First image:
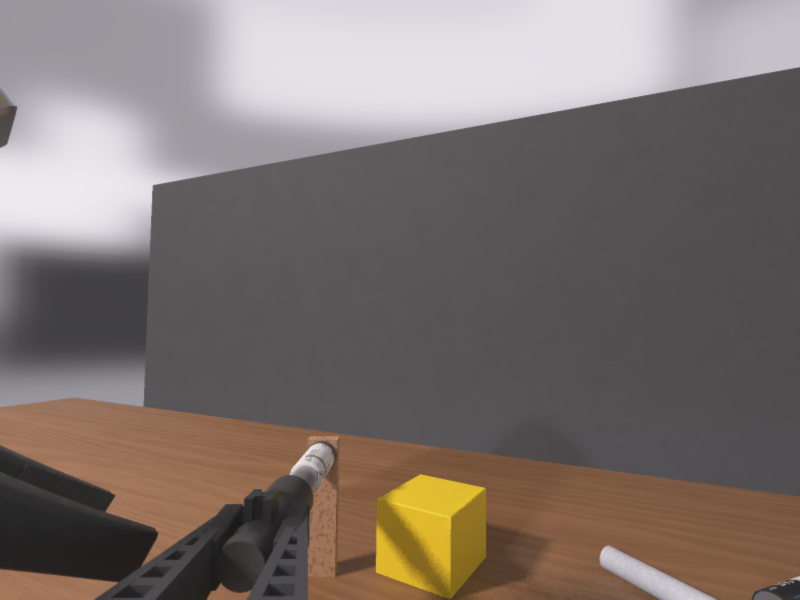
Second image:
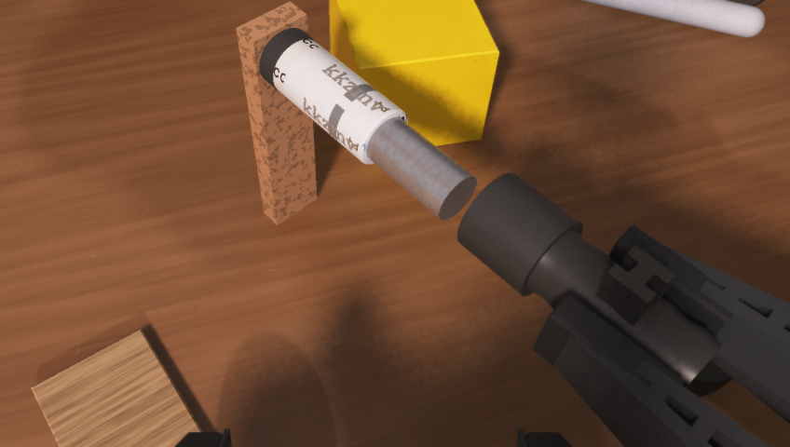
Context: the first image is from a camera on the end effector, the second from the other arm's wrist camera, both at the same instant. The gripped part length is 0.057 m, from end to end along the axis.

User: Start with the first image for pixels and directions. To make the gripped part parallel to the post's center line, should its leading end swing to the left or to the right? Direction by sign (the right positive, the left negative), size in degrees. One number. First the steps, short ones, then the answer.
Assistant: Leading end at (290, 498)
50 mm back along its center line: (248, 556)
If it were straight, that would be at (247, 558)
The difference has a component of 0.5 px to the right
At about 3.05 px/mm, that's 0.5 / 3.05 = 0.2 mm
Its back end leans asin(0.2 / 50) = 0° that way
Answer: 0
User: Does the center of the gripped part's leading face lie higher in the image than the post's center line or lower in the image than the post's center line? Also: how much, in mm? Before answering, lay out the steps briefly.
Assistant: Leading end at (290, 498), post at (291, 497)
Gap along the axis ≈ 7.5 mm
Pushed straight on, it lands at (294, 492)
Its miss has a component of 5.1 px toward the top of the picture
Scale that way ≈ 2.27 px/mm
Offset = 5.1 / 2.27 = 2.2 mm
Answer: Higher, 2.2 mm
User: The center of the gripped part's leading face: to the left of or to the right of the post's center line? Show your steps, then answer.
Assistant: Leading end at (290, 498), post at (291, 497)
Gap along the axis ≈ 7.5 mm
Pushed straight on, it lands at (294, 492)
Its miss has a component of 3.4 px to the right
Scale that way ≈ 2.2 px/mm
Offset = 3.4 / 2.2 = 1.5 mm
Answer: Right
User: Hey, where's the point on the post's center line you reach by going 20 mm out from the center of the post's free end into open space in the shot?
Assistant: (277, 516)
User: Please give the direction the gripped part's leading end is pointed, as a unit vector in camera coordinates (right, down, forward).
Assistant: [0.03, 0.07, 1.00]
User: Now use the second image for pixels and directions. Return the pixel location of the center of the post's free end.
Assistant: (458, 198)
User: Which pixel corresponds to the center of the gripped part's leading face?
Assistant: (487, 208)
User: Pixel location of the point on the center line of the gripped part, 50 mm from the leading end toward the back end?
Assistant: (668, 352)
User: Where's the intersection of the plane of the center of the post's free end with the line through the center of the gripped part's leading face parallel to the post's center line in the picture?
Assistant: (463, 189)
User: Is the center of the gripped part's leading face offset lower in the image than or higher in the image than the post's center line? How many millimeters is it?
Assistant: Higher, 2.6 mm
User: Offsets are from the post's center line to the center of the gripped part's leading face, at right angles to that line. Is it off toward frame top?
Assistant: Yes
